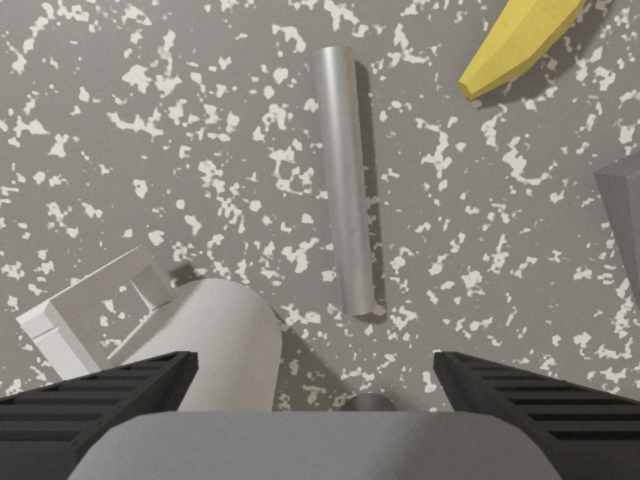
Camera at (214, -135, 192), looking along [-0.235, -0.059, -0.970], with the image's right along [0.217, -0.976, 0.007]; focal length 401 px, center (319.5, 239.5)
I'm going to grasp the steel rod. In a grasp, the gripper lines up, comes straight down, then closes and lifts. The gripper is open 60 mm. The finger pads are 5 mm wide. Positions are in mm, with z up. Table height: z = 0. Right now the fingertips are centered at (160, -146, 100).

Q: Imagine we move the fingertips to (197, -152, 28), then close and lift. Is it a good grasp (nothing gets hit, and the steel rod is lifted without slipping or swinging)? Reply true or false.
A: false
